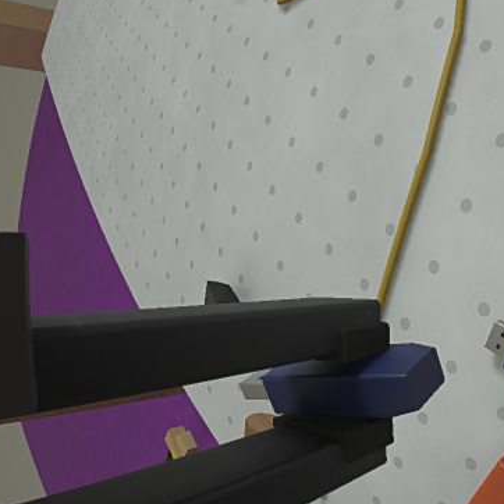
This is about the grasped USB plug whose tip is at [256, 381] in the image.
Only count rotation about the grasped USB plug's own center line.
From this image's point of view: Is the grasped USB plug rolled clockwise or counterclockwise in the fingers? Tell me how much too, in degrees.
counterclockwise, 18 degrees
